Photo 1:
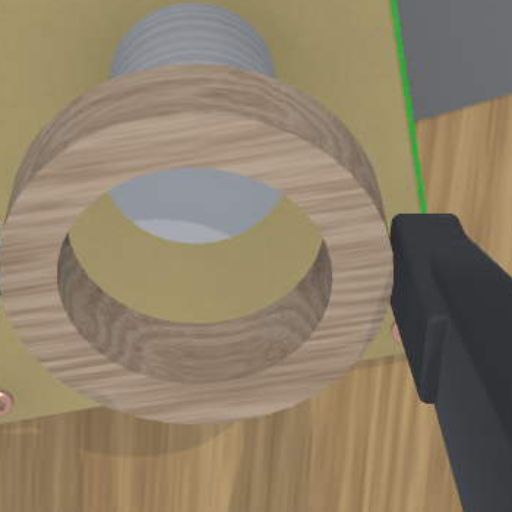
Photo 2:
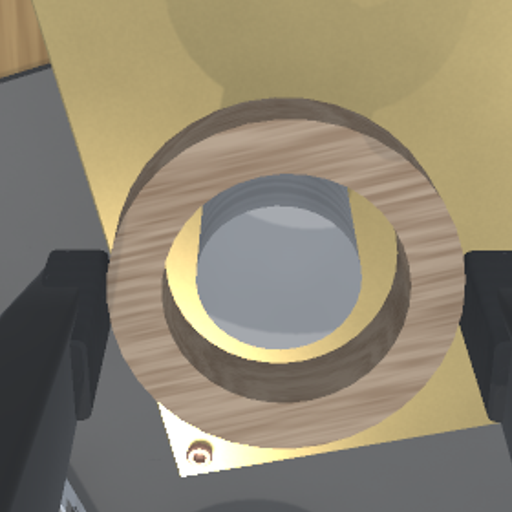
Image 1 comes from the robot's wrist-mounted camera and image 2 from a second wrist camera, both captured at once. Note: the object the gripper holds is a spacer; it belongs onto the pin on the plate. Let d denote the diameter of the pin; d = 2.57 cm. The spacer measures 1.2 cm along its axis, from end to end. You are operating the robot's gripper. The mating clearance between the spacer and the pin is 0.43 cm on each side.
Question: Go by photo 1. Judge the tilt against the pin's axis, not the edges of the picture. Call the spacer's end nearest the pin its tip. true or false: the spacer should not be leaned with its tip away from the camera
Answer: false

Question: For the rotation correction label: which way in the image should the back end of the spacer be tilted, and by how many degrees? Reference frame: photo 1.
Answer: Right, 2.5°

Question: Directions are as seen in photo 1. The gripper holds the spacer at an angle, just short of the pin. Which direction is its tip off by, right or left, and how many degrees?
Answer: Right, 2.5 degrees

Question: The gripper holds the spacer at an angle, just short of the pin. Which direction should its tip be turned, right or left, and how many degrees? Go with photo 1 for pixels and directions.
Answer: Left, 2.5 degrees

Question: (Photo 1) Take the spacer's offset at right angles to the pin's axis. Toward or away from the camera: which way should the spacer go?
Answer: Toward the camera

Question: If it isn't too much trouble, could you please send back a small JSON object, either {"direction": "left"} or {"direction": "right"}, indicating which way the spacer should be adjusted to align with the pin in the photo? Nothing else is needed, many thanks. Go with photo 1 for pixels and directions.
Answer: {"direction": "right"}

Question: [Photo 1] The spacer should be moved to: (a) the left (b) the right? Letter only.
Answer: b

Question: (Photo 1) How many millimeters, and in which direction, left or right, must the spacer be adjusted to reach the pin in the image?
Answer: 1 mm, right
